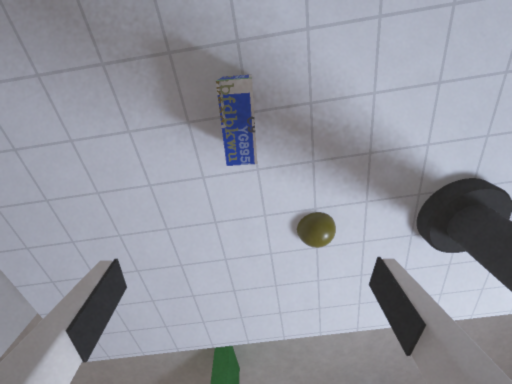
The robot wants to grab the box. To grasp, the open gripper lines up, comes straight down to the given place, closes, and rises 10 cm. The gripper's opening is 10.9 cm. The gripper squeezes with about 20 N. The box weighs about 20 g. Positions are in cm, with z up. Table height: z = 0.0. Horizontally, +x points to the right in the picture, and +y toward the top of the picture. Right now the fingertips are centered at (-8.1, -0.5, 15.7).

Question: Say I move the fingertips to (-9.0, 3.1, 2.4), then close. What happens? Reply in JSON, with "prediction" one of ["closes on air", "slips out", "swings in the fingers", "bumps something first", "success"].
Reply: {"prediction": "success"}

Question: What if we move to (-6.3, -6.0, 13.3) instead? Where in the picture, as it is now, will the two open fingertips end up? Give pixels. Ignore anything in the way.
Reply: (192, 307) and (365, 305)

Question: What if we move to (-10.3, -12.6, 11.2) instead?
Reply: (157, 340) and (290, 338)

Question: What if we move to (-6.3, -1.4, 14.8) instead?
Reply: (173, 272) and (395, 270)

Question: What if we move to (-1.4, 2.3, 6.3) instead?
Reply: (266, 144) and (414, 145)
